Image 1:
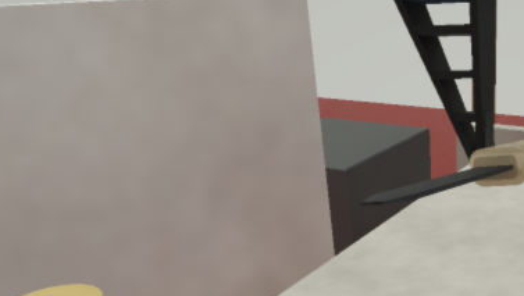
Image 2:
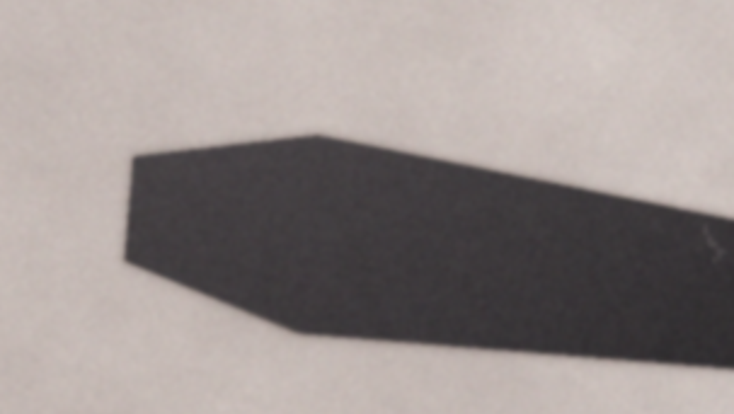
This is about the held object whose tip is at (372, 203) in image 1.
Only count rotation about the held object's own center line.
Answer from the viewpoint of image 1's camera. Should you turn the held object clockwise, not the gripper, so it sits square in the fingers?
yes
